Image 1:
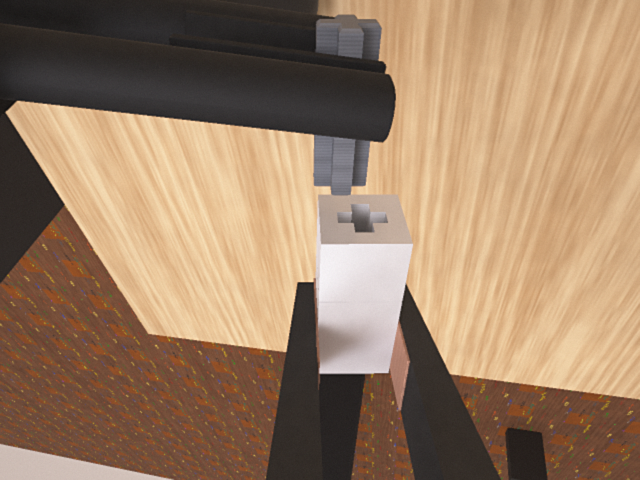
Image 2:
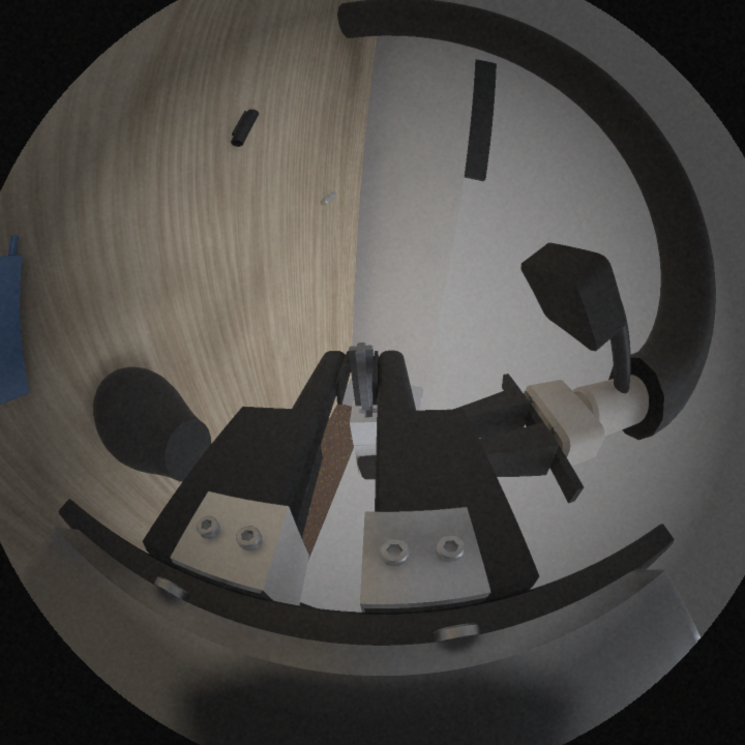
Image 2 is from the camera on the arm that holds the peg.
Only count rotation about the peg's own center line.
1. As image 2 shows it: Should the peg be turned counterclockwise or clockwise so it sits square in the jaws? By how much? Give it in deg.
0.2° clockwise
